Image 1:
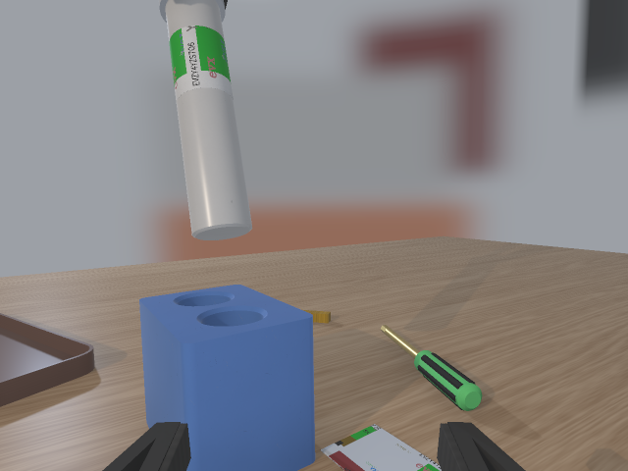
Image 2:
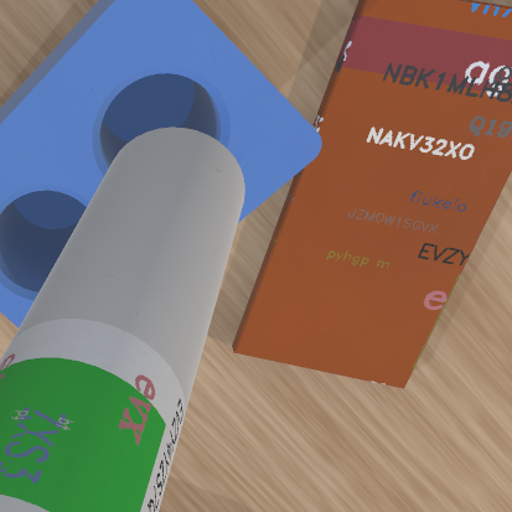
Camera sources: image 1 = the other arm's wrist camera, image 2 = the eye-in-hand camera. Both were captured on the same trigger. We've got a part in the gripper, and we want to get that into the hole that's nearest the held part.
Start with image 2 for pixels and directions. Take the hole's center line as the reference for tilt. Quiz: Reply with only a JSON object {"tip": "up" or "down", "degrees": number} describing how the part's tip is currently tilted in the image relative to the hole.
{"tip": "up", "degrees": 13}
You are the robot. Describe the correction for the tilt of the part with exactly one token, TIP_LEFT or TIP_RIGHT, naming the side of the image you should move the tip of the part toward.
TIP_LEFT
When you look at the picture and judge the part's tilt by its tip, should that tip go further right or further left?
The tip should go further left.
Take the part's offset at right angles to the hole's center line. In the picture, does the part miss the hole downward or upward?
It misses downward in the picture.
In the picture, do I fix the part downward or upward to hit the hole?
Fix it upward in the picture.
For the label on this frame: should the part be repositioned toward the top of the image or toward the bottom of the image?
Top
